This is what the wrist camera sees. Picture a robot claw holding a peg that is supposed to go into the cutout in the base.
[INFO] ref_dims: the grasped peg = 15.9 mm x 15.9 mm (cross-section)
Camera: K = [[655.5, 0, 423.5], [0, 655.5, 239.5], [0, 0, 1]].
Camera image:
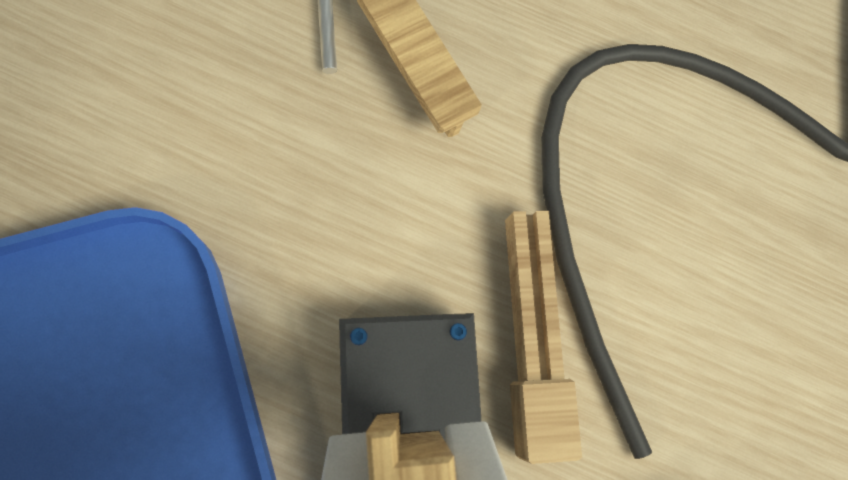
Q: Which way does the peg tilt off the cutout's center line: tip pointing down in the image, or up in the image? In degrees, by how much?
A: Up, 0.9°
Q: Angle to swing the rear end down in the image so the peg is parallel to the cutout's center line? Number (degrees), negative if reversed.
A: -0.9
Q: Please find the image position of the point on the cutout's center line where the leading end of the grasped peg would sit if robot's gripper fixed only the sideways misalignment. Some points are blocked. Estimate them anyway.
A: (410, 447)
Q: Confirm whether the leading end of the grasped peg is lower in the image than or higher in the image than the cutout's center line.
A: Higher
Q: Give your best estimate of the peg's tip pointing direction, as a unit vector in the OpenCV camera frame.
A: [-0.03, 0.20, 0.98]
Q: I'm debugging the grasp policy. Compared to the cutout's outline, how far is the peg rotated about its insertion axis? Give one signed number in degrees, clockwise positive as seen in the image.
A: -1.9°
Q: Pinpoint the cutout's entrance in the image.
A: (407, 444)
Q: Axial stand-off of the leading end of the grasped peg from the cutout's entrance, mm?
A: Can't tell exactly from nearly end-on: probably 4 to 24 mm. A look from the side would help.
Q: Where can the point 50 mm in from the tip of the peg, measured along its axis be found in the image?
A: (411, 469)
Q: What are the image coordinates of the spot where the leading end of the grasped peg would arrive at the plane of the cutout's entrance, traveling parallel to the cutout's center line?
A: (407, 440)
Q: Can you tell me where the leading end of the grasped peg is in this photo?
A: (409, 442)
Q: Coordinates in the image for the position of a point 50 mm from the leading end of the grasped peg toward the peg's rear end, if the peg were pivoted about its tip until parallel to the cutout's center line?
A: (433, 465)
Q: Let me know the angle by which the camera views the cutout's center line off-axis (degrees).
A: 7.0°
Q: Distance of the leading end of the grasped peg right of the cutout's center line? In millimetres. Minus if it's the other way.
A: -0.1
